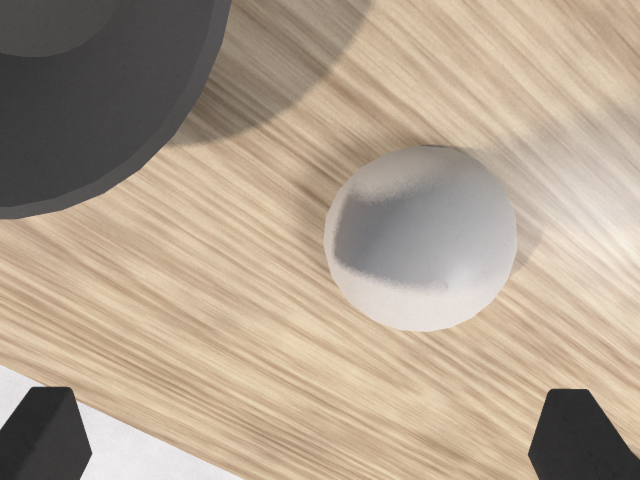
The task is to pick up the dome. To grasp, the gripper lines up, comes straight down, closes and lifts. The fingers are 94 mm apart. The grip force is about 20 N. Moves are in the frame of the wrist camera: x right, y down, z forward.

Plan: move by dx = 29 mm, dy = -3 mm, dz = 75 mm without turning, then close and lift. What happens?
A finger catches its edge, and pushes it aside.
